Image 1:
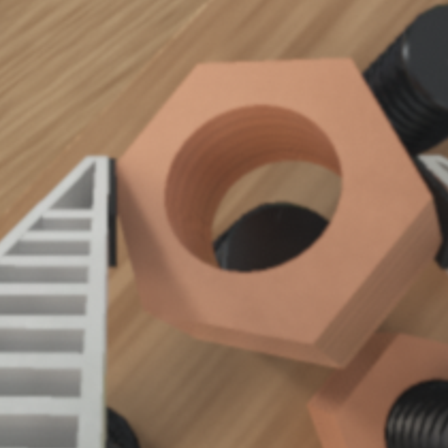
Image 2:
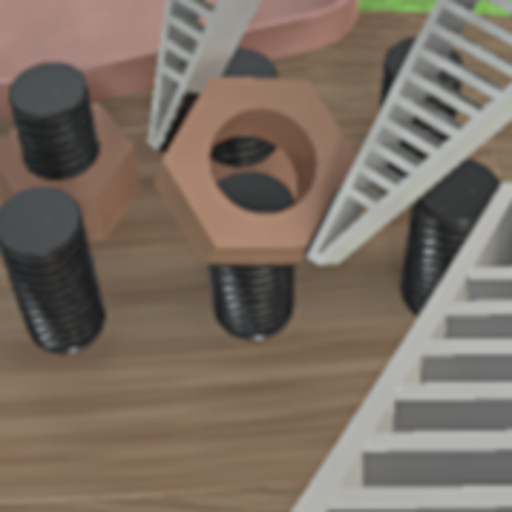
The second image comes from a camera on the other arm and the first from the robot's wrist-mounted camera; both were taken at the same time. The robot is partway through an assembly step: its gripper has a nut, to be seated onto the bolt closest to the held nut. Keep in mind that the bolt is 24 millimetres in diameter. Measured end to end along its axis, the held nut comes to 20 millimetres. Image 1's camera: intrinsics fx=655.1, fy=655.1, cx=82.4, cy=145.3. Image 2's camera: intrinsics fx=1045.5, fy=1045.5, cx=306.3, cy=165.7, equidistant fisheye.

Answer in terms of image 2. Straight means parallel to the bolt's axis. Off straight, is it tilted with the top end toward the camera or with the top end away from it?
Top toward
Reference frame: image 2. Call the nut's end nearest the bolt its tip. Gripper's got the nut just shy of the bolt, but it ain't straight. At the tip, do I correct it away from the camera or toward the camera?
Toward
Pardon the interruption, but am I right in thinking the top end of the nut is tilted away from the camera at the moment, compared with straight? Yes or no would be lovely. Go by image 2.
No
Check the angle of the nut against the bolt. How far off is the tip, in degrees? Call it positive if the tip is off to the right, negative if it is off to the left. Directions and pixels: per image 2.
-11°
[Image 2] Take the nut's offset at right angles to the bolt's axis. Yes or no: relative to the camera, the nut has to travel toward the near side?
No
